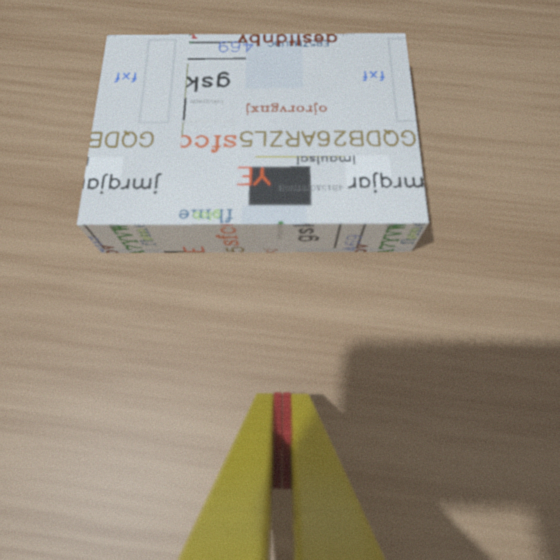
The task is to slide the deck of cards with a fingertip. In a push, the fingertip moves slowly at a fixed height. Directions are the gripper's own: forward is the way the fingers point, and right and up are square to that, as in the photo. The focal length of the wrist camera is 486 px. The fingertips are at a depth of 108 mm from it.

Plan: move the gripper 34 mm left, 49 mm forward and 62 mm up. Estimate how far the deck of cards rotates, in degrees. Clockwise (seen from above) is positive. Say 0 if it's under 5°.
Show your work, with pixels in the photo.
The push goes from [282, 418] to [163, 125].
In the photo, it goes mostly up.
The center of mass is at [256, 141].
The push's line passes left of the center of mass.
Pushing up, left of the center of mass, turns it clockwise.
Answer: 41

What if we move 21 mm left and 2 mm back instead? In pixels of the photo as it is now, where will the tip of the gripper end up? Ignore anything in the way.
[188, 422]
